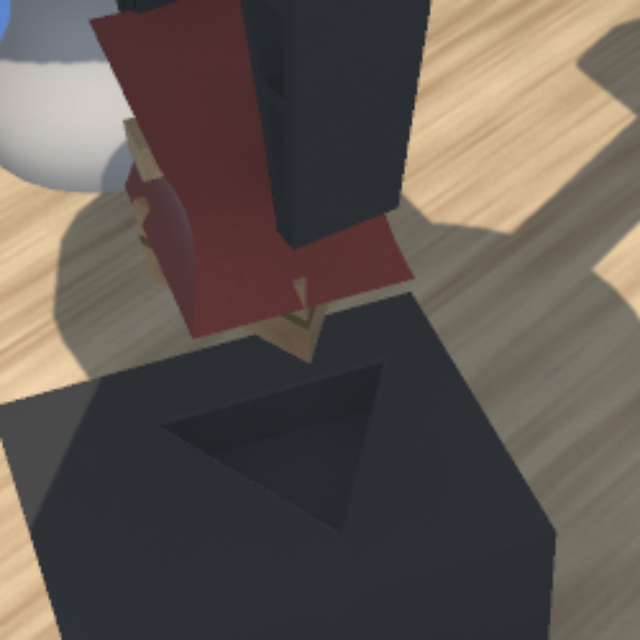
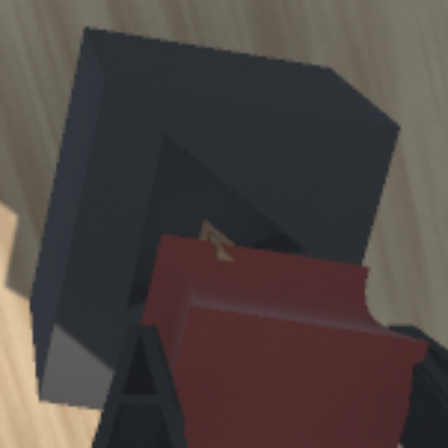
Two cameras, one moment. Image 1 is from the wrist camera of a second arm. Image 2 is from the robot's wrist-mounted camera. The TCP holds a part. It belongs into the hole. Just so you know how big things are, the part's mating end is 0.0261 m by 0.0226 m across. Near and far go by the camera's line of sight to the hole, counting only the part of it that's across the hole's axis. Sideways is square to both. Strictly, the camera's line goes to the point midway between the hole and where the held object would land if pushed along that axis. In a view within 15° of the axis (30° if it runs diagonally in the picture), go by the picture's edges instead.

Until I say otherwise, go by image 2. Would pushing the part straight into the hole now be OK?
Yes. It's lined up and straight, so slide it straight in.
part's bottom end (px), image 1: (272, 289)
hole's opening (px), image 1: (293, 434)
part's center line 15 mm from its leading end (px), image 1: (257, 177)
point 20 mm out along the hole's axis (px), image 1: (277, 312)
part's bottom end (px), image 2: (232, 303)
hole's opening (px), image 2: (199, 234)
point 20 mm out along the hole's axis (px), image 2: (225, 289)
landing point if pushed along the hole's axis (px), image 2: (200, 236)
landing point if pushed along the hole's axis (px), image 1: (291, 437)
